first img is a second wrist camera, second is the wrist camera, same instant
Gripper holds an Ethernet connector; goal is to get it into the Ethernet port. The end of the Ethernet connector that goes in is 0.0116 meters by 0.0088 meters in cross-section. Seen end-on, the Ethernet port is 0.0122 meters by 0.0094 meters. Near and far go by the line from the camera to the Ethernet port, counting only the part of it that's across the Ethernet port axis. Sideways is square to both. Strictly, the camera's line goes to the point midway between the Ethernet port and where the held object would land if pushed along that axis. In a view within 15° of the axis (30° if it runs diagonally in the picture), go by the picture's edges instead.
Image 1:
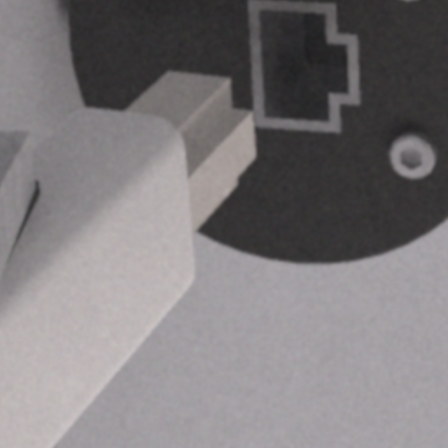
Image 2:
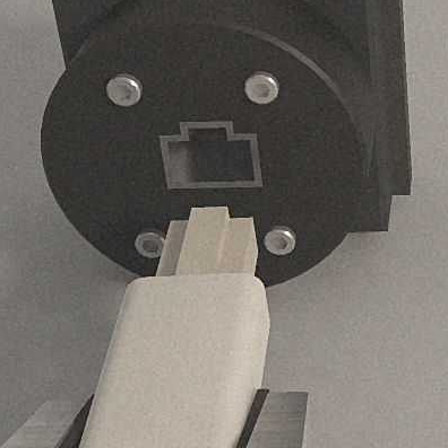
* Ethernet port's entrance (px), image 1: (294, 66)
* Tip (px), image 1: (204, 126)
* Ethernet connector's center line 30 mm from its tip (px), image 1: (49, 283)
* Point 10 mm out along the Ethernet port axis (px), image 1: (264, 104)
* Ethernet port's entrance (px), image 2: (211, 161)
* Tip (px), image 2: (215, 235)
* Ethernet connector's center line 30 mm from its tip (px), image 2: (181, 386)
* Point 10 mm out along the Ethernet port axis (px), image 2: (198, 195)
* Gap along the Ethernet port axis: 11.8 mm
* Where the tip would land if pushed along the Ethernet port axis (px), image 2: (229, 193)
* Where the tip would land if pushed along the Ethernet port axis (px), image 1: (242, 80)
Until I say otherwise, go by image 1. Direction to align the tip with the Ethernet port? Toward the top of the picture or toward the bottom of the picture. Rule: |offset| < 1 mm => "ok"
Up
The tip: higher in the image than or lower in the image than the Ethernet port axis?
Lower
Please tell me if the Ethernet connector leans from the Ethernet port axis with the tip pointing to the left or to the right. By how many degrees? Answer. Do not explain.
Right, 5.6 degrees
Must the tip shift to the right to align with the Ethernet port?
Yes
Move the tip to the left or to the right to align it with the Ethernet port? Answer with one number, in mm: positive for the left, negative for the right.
-5.8
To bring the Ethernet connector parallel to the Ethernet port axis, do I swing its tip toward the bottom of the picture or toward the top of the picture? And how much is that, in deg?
Down, 2.1 degrees
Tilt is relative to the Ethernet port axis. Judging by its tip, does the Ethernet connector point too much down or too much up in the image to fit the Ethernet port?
up
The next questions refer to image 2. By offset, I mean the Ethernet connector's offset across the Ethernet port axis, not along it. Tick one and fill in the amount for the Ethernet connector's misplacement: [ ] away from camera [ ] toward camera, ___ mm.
Away from camera, 4.5 mm
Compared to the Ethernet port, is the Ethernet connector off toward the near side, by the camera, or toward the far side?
Toward the far side, 4.5 mm.
